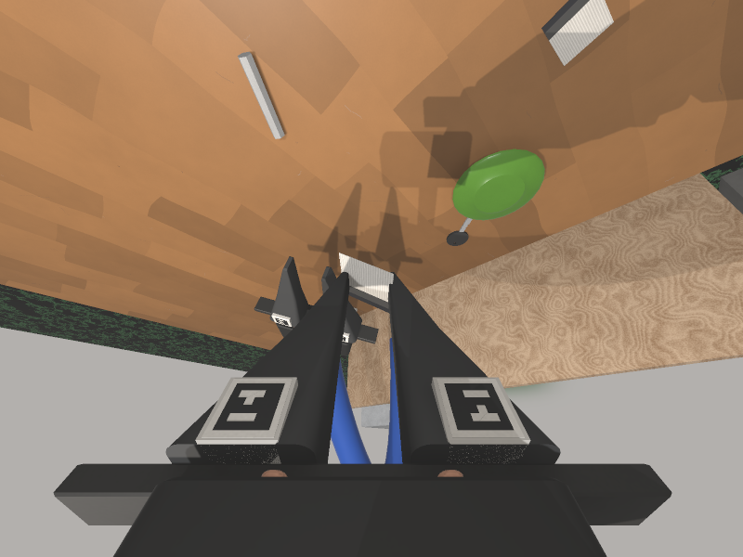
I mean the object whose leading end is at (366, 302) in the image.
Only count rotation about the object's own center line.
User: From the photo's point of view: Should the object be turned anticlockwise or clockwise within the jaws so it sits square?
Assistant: Anticlockwise

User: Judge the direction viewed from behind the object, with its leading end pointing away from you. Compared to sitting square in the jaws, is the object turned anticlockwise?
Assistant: No

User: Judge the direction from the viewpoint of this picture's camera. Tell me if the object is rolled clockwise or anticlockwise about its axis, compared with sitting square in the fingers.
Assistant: Clockwise

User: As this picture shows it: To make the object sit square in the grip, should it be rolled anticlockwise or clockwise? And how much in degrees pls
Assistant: 28° anticlockwise
